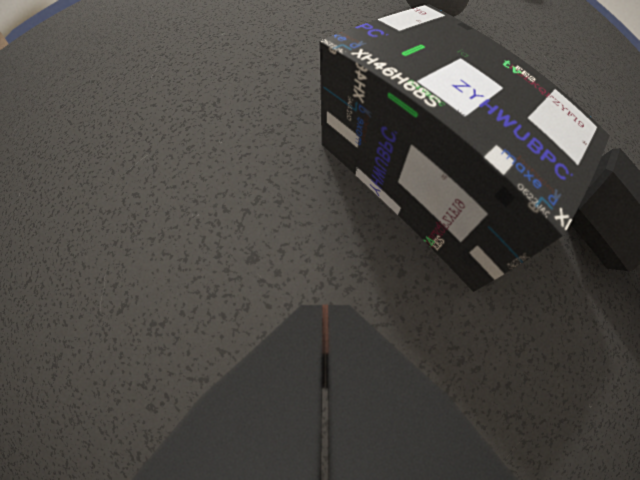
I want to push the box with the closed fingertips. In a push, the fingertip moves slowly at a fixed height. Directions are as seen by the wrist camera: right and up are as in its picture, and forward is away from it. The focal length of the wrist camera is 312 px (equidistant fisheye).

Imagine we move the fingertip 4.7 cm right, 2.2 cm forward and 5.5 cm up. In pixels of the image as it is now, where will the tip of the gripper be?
(441, 164)

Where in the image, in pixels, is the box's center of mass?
(459, 133)

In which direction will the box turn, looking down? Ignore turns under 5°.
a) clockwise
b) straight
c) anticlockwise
b
